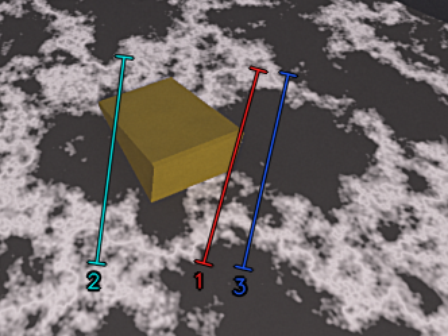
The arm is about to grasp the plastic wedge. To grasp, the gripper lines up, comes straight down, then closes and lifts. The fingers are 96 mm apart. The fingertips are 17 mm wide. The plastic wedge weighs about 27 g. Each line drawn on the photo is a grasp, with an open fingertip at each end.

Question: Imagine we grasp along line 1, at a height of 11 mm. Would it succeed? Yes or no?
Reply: No
